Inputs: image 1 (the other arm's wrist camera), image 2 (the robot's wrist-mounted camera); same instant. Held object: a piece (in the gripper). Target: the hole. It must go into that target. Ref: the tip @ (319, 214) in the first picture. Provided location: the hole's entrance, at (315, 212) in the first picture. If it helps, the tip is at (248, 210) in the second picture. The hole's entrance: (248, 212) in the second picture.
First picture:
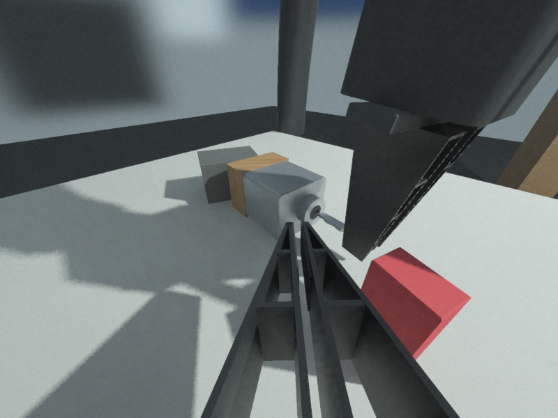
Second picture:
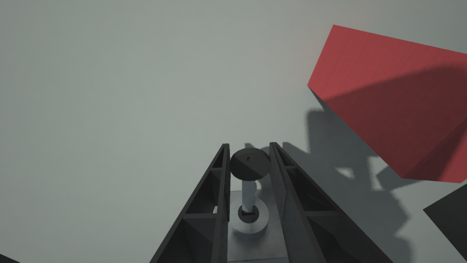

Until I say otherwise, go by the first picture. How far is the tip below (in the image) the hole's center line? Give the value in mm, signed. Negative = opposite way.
-0.6
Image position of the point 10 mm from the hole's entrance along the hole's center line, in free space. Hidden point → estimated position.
(323, 217)
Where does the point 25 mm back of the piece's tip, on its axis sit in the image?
(343, 228)
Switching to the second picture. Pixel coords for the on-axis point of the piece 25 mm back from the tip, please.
(249, 186)
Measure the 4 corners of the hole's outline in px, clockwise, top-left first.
(241, 210), (254, 209), (255, 214), (241, 215)
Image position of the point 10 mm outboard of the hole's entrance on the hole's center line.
(248, 204)
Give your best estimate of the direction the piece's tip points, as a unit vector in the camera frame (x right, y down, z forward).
[0.03, 0.81, 0.59]
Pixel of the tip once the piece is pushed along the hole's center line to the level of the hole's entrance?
(248, 213)
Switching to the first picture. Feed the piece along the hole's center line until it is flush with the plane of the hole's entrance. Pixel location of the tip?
(315, 211)
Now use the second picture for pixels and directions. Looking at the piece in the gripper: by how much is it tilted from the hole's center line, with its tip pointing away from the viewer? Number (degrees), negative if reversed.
0
